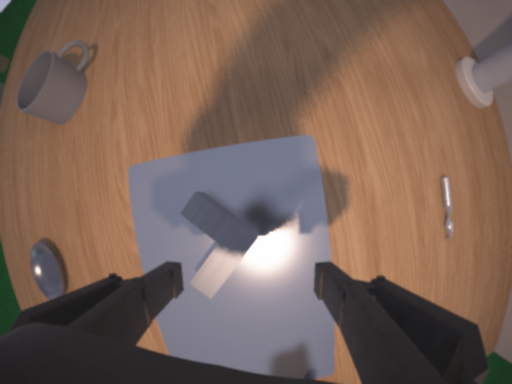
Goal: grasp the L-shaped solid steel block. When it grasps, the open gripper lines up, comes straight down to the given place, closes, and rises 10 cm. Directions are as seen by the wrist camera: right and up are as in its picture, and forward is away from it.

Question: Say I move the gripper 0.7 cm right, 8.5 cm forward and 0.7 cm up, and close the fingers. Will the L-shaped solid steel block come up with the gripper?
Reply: No.

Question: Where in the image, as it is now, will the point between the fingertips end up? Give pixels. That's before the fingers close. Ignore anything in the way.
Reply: [257, 239]

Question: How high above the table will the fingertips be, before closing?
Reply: 1.2 cm

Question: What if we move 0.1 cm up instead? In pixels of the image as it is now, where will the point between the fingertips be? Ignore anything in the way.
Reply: [247, 277]

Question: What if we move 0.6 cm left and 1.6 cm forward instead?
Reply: [238, 270]
